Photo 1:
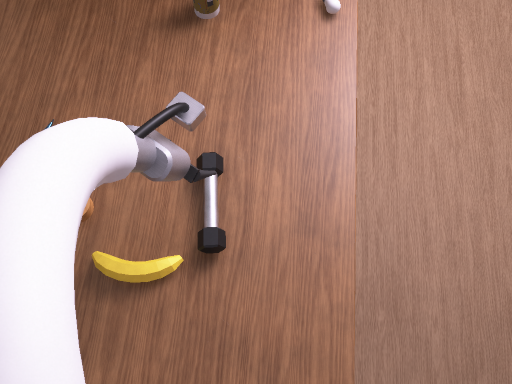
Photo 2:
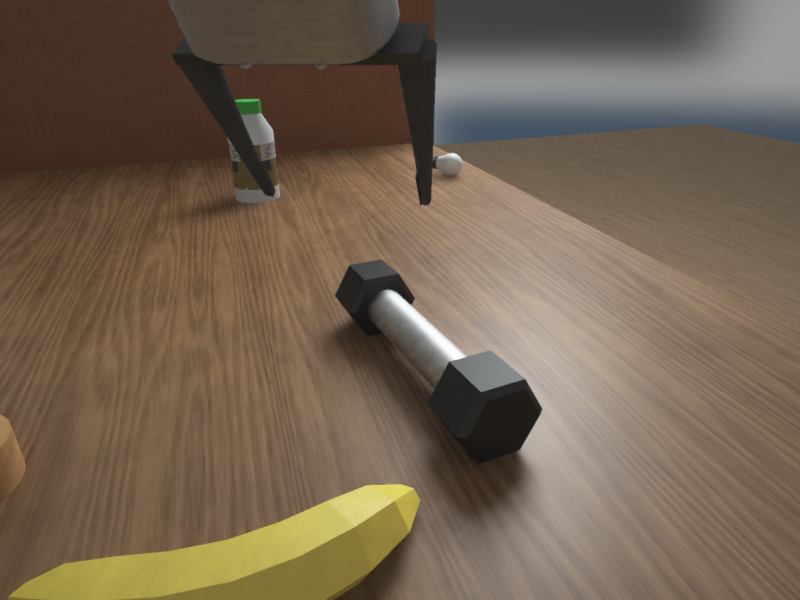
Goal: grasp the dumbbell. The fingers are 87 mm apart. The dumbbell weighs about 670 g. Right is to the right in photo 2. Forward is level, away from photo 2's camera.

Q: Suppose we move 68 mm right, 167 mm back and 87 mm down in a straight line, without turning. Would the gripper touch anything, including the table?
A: Yes
